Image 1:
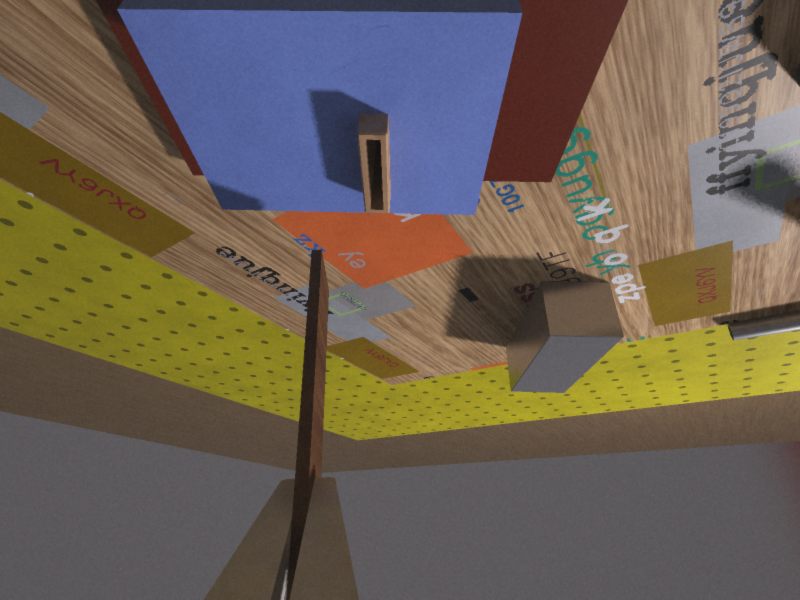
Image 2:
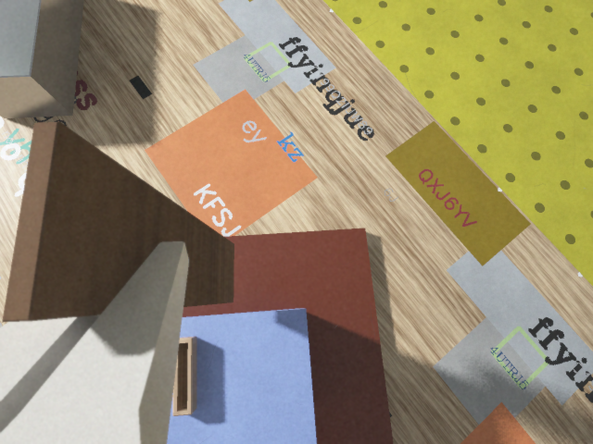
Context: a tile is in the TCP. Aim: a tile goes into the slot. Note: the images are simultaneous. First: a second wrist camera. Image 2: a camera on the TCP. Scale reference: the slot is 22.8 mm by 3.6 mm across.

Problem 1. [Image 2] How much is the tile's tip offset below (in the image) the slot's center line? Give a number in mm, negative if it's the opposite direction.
-37.1
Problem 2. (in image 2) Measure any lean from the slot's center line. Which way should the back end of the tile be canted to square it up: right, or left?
It should be canted right.
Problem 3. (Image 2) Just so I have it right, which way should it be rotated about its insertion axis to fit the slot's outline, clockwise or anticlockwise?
Anticlockwise
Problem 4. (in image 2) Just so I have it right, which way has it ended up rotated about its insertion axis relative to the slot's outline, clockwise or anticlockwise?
Clockwise
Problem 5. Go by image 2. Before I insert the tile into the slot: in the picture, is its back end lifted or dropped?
Dropped
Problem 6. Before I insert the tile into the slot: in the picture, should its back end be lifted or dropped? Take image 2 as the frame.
Lifted
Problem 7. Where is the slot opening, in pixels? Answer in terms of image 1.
(374, 178)
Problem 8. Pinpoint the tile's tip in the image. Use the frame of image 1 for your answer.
(320, 271)
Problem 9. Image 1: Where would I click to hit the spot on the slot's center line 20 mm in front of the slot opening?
(369, 242)
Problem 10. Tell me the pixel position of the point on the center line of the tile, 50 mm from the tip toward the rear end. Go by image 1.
(312, 431)
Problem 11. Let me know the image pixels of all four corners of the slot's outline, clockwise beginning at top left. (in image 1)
(364, 139), (380, 139), (383, 209), (370, 209)
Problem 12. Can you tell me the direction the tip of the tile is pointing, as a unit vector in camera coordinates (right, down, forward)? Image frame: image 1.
[-0.05, -0.84, 0.53]
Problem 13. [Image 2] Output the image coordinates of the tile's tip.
(230, 272)
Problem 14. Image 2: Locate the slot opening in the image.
(182, 376)
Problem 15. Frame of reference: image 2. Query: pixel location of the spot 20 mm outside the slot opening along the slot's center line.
(163, 389)
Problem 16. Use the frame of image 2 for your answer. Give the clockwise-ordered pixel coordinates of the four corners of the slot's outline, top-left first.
(178, 343), (187, 342), (187, 410), (176, 411)
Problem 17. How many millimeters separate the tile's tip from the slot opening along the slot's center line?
4.2 mm
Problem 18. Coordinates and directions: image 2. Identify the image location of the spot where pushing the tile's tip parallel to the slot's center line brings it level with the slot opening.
(231, 273)
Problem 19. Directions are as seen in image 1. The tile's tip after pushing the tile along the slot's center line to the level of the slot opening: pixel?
(322, 260)
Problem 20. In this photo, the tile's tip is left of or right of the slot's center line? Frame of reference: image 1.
Left
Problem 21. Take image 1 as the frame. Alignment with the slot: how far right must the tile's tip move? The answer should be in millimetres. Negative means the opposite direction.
11.7
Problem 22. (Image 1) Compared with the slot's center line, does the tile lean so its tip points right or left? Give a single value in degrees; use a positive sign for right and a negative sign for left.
-4
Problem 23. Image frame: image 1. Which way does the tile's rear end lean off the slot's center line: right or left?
Right
